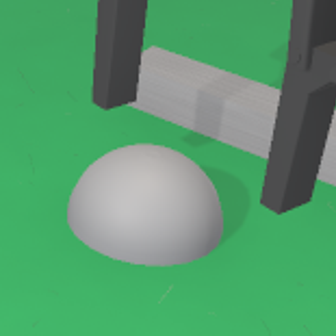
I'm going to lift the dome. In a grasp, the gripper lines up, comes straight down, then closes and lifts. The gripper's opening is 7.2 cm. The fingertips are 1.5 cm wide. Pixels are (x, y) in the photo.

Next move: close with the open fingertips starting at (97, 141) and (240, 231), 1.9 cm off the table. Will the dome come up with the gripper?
No
